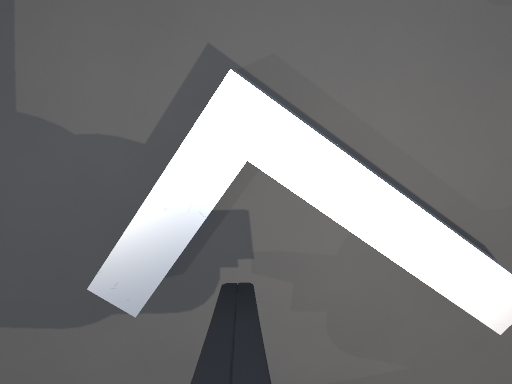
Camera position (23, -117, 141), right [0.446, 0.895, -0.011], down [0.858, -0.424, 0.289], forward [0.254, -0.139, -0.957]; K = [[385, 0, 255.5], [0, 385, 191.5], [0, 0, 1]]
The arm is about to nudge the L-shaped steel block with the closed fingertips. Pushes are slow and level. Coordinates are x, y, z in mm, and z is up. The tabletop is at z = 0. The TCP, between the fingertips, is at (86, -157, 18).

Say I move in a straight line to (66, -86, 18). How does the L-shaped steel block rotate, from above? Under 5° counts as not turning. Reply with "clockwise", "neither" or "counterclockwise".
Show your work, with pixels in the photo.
The push goes from (238, 290) to (405, 157).
In the photo, it goes mostly right.
The center of mass is at (298, 207). Projected to the push's height, it's at (300, 212).
The push's line passes below the center of mass.
Pushing right, below the center of mass, turns it counterclockwise.
Answer: counterclockwise

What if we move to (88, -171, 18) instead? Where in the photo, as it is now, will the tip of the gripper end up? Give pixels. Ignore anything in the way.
(206, 309)

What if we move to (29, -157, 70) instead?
(91, 202)
